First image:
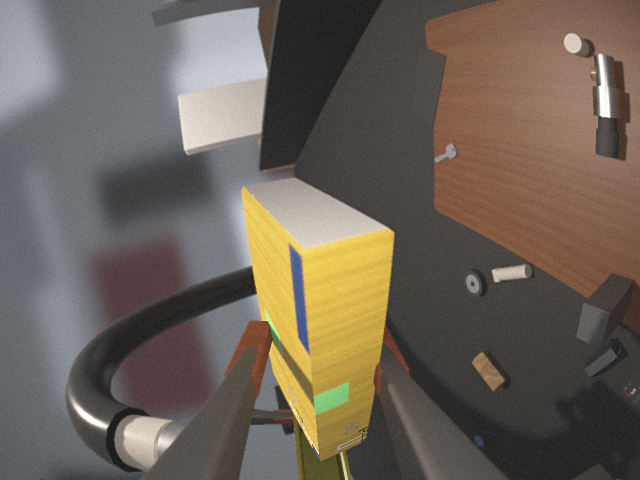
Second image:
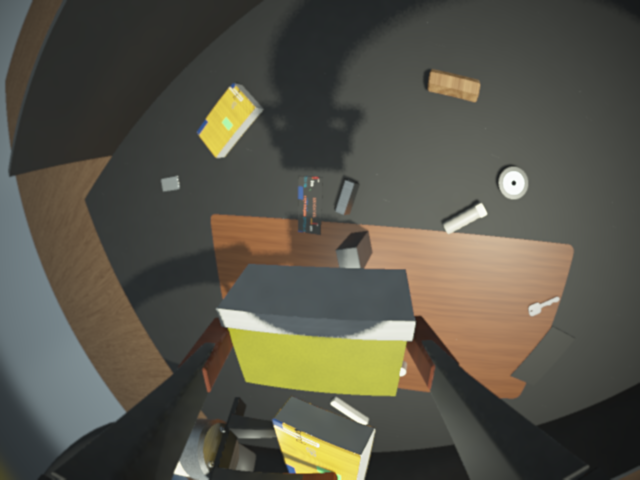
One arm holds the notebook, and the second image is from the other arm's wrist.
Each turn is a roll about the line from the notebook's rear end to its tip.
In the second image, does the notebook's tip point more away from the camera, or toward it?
toward
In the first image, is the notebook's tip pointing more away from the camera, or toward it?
away
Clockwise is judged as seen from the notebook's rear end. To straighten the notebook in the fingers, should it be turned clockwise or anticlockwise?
clockwise
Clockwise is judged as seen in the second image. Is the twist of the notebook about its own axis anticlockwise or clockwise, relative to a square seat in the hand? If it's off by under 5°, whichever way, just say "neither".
clockwise
